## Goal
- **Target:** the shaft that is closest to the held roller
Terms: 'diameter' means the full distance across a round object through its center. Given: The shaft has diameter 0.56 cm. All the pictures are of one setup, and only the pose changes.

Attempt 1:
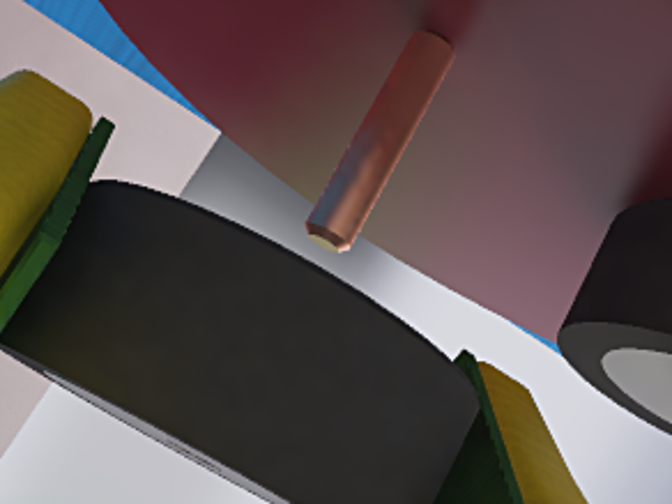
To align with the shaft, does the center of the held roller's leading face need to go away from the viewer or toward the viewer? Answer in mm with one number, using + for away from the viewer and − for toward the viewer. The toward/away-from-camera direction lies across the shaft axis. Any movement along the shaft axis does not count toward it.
4.1
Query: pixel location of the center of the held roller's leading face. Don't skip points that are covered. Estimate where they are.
[279, 299]

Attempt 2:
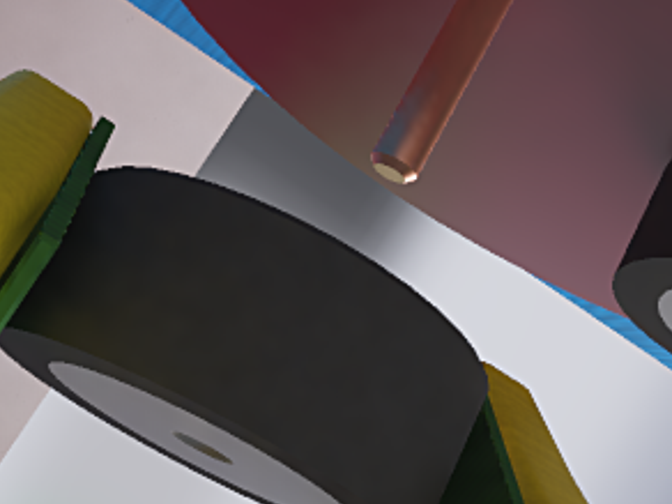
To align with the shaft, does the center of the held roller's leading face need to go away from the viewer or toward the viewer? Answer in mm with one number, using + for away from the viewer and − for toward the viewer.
1.2
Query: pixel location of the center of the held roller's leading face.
[283, 292]
